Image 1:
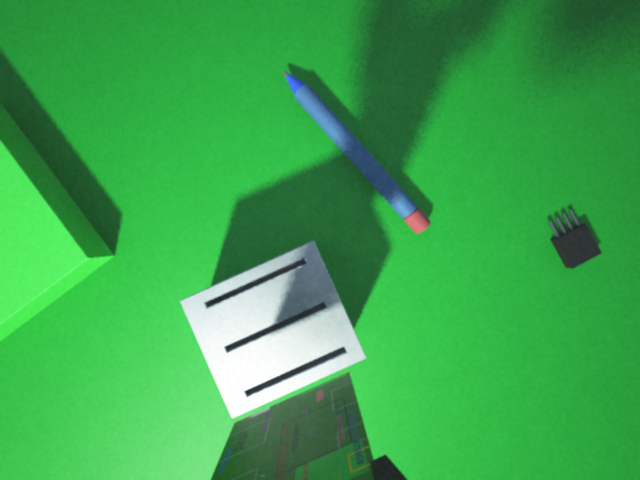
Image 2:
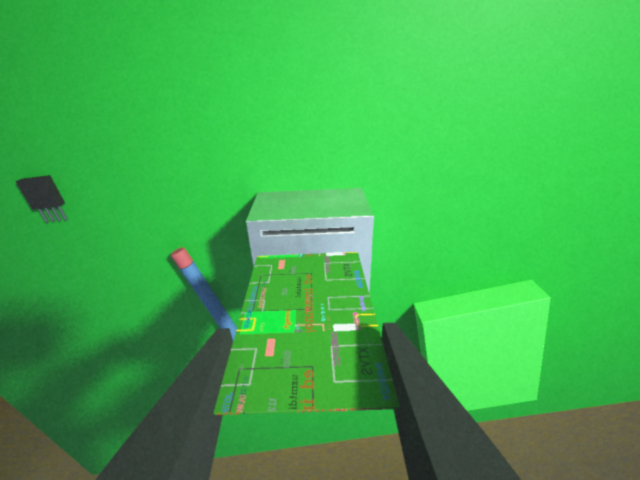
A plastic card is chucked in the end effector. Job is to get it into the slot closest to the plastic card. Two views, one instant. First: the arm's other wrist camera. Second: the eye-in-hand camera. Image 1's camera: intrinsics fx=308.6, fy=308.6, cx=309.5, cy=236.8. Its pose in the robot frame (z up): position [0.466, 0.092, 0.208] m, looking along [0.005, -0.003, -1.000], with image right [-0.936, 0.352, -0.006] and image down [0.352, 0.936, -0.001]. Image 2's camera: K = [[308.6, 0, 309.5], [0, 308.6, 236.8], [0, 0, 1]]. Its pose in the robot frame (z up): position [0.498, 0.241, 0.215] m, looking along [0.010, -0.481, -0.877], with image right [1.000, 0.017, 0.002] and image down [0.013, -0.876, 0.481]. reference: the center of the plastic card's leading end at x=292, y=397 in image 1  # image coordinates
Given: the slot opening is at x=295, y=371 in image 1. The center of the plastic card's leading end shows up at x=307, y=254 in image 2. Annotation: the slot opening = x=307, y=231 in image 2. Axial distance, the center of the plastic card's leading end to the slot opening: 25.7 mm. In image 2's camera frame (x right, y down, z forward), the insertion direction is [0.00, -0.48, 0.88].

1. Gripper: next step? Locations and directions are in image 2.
It's lined up and straight, so slide it straight in.
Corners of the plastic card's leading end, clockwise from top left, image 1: x=237, y=420, x=346, y=372, x=346, y=374, x=238, y=422
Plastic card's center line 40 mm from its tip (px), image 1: x=283, y=466
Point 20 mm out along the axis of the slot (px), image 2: x=307, y=248
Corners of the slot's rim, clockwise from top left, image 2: x=261, y=231, x=353, y=227, x=353, y=232, x=261, y=235
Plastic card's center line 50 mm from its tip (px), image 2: x=306, y=321
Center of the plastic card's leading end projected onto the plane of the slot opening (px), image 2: x=307, y=231
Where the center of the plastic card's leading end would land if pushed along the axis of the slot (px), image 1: x=295, y=371
